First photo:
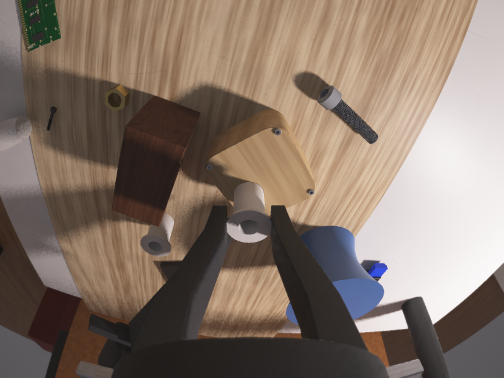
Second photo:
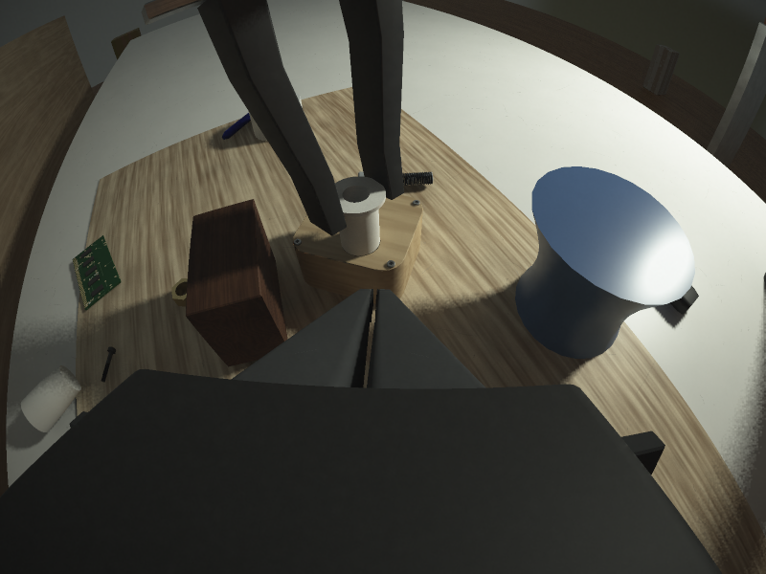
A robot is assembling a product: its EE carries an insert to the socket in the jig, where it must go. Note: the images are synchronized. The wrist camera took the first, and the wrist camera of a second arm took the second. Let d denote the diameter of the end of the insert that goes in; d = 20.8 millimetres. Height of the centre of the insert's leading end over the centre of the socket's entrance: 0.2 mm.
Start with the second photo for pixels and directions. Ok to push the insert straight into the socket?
Yes. It's lined up and straight, so slide it straight in.
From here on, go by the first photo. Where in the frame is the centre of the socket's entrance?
(249, 194)
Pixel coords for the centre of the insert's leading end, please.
(248, 194)
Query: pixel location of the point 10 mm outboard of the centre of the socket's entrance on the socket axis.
(249, 203)
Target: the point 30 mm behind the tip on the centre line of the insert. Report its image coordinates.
(249, 224)
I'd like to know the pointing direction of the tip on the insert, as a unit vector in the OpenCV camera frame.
[-0.01, -0.61, 0.79]
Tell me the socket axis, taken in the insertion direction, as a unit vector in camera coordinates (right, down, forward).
[-0.01, -0.61, 0.79]
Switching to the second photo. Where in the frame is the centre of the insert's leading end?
(360, 241)
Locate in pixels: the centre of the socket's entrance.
(360, 241)
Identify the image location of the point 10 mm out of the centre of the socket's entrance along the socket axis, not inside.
(359, 228)
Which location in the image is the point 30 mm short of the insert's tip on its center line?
(356, 197)
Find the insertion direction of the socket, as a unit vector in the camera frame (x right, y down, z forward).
[0.02, 0.59, 0.80]
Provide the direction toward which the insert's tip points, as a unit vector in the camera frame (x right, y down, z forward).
[0.02, 0.59, 0.80]
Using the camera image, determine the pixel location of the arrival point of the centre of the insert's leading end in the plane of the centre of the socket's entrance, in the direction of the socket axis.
(360, 241)
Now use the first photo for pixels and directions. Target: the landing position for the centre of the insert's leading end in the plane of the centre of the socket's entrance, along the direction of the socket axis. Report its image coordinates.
(248, 193)
